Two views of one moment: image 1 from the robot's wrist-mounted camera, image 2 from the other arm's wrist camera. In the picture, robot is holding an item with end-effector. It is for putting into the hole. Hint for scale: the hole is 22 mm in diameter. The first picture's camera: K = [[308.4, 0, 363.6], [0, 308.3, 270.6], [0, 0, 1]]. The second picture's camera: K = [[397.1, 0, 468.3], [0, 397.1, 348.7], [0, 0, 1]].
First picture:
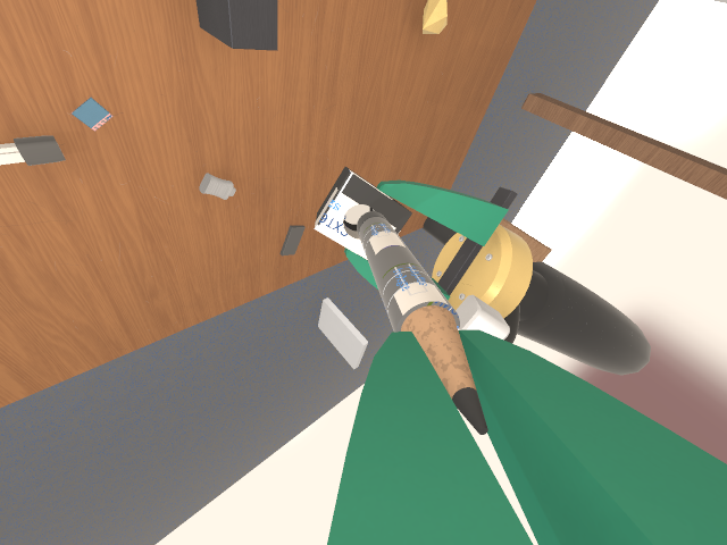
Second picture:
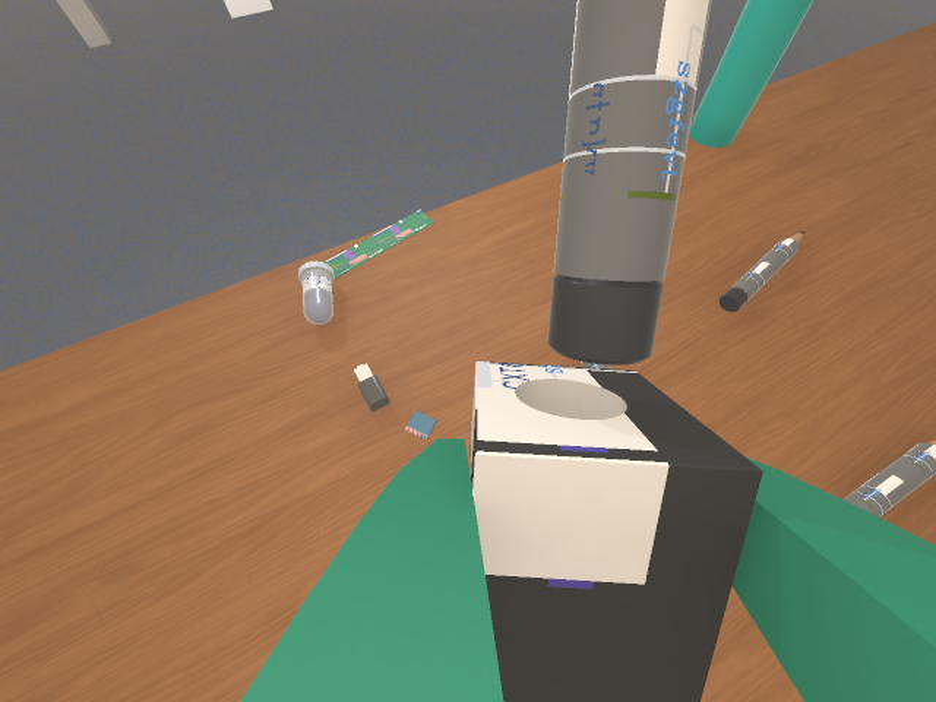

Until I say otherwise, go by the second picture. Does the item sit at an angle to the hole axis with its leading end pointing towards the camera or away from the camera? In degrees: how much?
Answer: 2° away

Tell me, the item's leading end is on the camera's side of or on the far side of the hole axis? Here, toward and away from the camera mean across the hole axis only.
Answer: Camera's side

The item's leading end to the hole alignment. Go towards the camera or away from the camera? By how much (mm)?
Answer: 4 mm away

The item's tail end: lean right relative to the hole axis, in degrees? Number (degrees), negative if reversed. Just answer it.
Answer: -1

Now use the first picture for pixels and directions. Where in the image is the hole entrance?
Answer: (360, 222)

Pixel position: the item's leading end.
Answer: (371, 226)

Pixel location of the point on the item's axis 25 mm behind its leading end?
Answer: (379, 239)

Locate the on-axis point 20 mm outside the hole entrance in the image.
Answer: (364, 229)

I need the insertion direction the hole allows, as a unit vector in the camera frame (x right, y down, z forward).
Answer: [-0.11, -0.36, 0.92]

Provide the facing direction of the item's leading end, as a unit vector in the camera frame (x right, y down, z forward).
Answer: [-0.12, -0.40, 0.91]

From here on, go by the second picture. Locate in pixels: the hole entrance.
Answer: (569, 396)

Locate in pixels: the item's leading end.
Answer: (597, 350)

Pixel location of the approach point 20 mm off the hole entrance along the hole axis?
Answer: (581, 298)

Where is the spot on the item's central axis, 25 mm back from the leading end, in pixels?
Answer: (615, 207)

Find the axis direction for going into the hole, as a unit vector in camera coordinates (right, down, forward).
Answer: [-0.06, 0.97, 0.25]

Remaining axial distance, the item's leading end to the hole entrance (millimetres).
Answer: 11 mm

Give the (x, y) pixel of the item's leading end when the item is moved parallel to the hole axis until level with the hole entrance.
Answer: (589, 406)

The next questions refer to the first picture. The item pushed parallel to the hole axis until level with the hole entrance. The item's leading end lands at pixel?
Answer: (369, 222)

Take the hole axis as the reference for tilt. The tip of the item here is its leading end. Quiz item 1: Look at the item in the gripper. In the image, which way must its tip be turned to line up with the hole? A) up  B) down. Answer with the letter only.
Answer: B

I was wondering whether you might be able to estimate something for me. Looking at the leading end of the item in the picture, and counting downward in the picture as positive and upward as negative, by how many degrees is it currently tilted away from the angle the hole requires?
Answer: -2°
